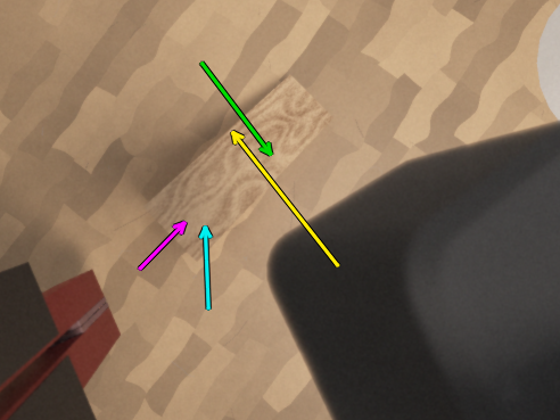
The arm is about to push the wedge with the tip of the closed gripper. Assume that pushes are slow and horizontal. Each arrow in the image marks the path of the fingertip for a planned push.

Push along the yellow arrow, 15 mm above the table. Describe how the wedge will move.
It slides, and turns counterclockwise by about 50° (seen from above).
